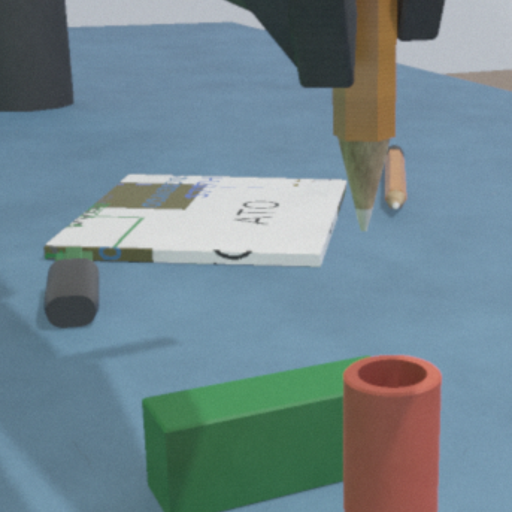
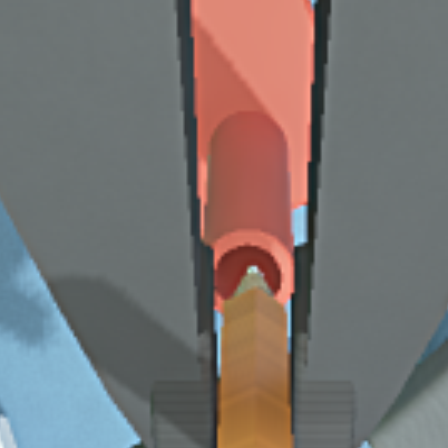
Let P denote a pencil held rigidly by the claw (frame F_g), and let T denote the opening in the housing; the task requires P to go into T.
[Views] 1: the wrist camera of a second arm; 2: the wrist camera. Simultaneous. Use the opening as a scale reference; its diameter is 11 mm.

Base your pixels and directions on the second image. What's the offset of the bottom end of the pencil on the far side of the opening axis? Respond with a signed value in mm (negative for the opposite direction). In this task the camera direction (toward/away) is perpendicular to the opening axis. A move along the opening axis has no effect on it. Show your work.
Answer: The second image: leading end at (253, 269), opening at (247, 278)
The first image: leading end at (363, 230), opening at (392, 373)
Let g be the gap along the axis, d the offset away from the second image's camera, and s the offset to the right in the second image
s ≈ 0.8 mm
In the second image it looks -1.3 mm out along the axis: 0.44 g + 0.9 d = -1.3
In the first image it looks 22.5 mm out along the axis: 0.91 g - 0.35 d + 0.2 s = 22.5
Solving: g = 20.2 mm, d = -11.3 mm
Answer: -11.3
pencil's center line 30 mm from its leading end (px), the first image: (364, 37)
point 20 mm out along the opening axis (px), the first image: (394, 250)
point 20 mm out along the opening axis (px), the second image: (247, 341)
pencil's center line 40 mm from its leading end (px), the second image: (253, 424)
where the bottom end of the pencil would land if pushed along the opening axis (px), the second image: (253, 208)
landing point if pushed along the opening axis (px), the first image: (363, 348)
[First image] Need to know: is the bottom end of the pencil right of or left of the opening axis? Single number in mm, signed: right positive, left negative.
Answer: -4.7
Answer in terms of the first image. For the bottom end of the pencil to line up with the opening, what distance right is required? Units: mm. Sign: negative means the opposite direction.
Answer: 4.7
